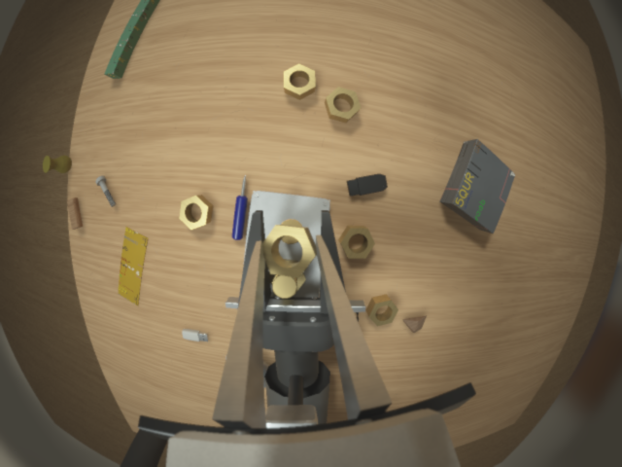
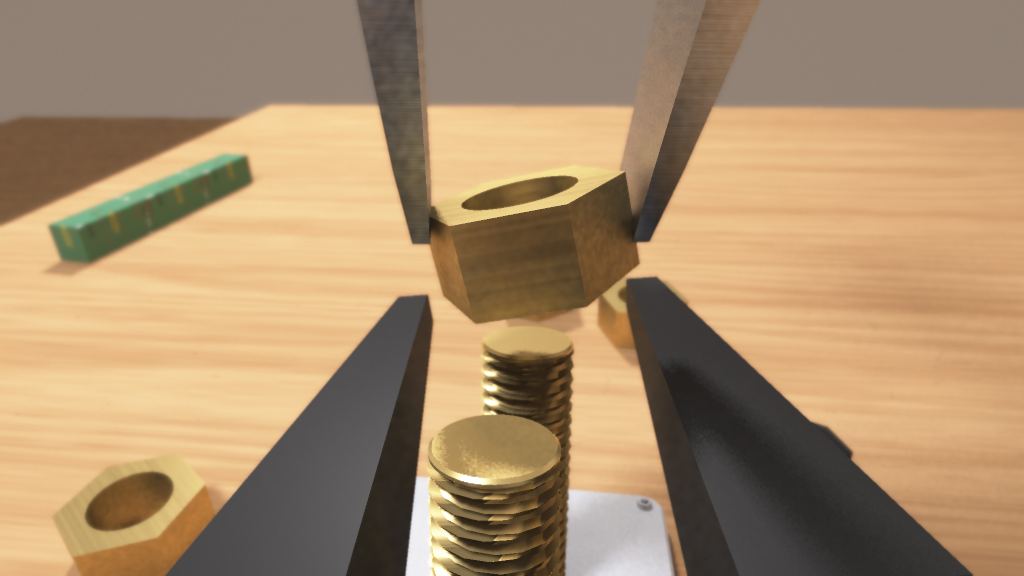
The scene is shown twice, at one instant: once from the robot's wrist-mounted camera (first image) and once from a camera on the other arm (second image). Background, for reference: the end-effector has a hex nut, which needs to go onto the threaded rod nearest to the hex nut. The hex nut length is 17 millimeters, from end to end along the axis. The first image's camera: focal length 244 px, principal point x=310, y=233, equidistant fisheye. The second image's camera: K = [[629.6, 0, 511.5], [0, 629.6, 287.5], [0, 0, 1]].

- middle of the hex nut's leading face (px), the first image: x=292, y=248
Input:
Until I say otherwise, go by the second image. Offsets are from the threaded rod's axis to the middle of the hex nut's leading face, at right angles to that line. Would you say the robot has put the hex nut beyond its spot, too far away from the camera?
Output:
No
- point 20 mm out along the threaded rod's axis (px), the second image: x=529, y=246
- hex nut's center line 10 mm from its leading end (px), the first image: x=289, y=250
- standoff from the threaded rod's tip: 16.0 mm
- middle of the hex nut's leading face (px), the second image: x=538, y=281
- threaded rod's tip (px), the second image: x=527, y=340
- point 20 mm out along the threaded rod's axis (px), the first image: x=290, y=231
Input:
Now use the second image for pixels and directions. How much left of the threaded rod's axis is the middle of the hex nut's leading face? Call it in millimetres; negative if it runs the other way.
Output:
-2.0
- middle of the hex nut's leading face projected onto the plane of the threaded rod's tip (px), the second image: x=537, y=362
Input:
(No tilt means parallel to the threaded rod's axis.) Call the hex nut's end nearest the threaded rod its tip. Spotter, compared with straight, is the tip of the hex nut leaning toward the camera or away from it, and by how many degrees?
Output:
Away from the camera, 4.5°
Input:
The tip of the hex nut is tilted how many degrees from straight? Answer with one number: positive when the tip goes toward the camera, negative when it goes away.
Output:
-4.5°
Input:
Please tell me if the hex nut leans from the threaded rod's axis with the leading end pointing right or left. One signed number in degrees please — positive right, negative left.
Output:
+12.8
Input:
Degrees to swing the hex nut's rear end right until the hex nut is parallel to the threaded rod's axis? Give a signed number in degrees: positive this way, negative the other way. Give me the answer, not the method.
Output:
+12.8
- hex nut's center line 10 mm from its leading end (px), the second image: x=527, y=230
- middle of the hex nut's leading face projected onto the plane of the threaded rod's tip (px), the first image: x=293, y=247
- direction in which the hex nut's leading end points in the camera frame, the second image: [0.22, 0.92, 0.33]
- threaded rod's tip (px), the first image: x=290, y=231
